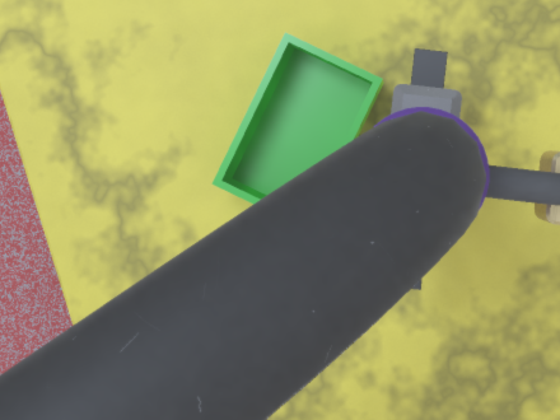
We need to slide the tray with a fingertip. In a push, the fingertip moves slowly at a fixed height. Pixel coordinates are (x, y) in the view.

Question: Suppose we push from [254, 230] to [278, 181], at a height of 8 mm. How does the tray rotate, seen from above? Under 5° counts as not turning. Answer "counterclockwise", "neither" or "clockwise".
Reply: neither
